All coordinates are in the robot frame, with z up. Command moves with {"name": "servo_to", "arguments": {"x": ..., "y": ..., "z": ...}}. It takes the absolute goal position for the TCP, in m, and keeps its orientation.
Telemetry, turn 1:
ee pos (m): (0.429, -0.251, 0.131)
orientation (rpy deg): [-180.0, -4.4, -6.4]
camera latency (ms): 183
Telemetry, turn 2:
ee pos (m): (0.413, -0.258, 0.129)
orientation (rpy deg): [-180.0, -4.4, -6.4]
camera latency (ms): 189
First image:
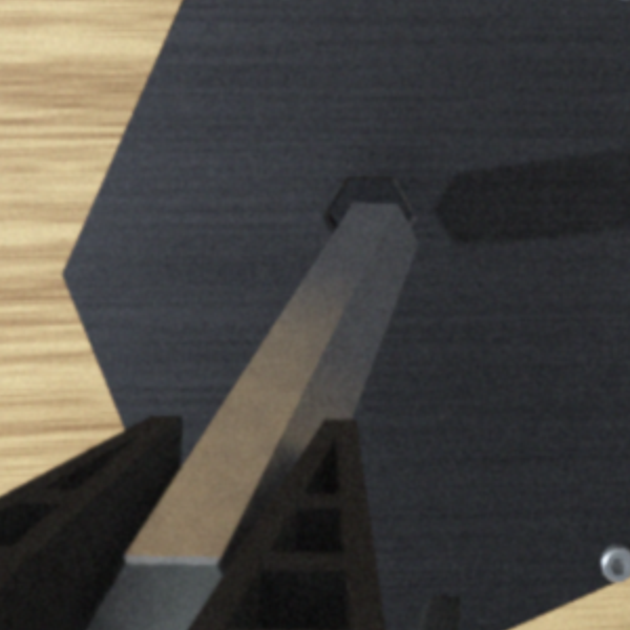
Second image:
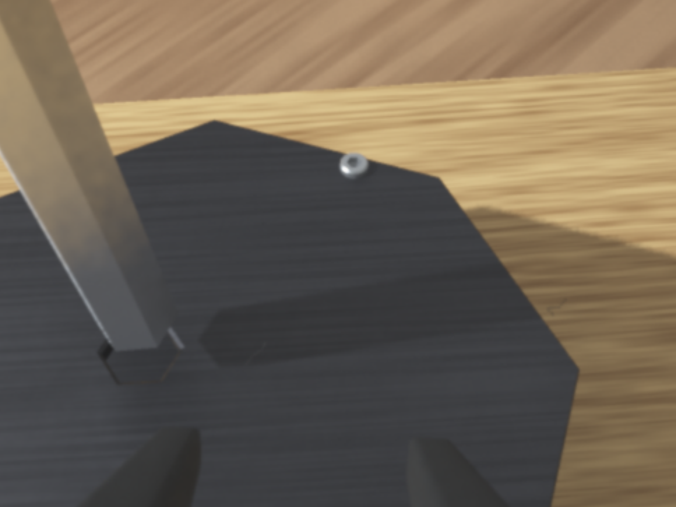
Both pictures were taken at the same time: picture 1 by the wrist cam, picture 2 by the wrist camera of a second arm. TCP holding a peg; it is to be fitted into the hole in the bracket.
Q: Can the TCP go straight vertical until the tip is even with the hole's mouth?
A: {"name": "servo_to", "arguments": {"x": 0.413, "y": -0.258, "z": 0.118}}
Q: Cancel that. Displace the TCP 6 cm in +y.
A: {"name": "servo_to", "arguments": {"x": 0.413, "y": -0.198, "z": 0.129}}
